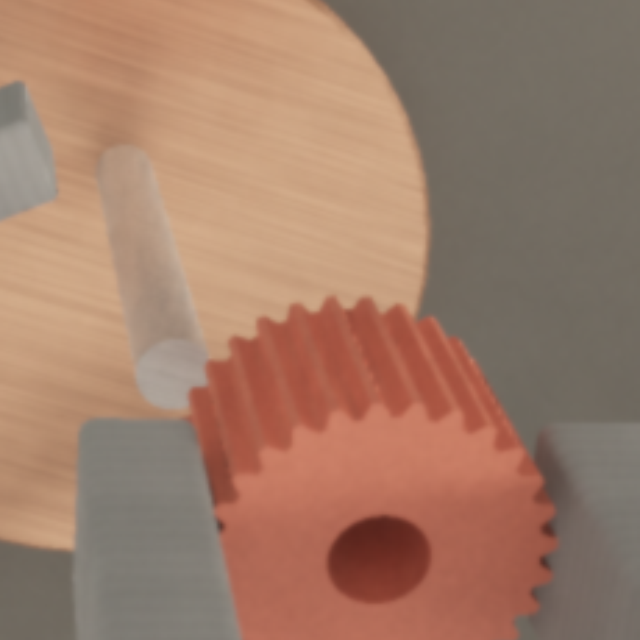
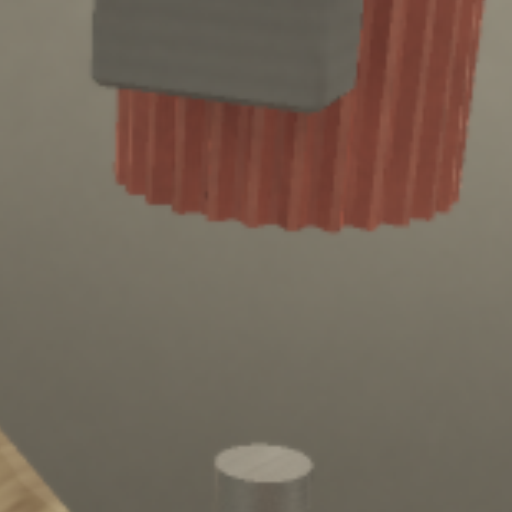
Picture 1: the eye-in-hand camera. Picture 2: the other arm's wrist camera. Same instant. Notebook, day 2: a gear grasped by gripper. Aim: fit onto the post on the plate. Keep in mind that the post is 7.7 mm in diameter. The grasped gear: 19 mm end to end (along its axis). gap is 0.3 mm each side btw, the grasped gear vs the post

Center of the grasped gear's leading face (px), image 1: (334,438)
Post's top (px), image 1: (174,374)
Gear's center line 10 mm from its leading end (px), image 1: (355,497)
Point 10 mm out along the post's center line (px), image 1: (185,419)
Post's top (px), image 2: (263,463)
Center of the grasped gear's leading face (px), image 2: (285,182)
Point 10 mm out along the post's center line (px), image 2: (269,342)
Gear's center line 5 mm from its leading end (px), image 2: (290,120)
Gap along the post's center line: 19.5 mm
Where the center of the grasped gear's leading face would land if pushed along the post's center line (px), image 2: (274,408)
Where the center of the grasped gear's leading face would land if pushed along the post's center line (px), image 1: (296,348)
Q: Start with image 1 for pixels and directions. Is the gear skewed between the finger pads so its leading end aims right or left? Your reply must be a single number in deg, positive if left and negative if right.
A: 0.0
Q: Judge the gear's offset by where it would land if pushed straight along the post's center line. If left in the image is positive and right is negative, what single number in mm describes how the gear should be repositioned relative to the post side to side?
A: +12.2 mm
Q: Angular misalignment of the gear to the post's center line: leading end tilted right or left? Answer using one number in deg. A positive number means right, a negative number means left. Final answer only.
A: 1.2
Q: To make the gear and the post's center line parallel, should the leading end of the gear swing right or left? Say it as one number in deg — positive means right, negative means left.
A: -1.2
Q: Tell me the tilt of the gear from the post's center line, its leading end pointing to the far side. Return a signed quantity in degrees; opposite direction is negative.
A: -1.9
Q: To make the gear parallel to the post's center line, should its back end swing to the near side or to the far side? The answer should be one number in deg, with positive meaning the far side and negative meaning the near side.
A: -1.9
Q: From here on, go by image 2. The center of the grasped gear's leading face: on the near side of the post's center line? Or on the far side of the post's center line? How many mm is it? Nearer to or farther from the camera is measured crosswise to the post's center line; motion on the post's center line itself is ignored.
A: 12.3 mm to the far side
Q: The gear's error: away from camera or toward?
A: Away from the camera.
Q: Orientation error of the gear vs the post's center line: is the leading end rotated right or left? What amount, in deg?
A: 2.0° left
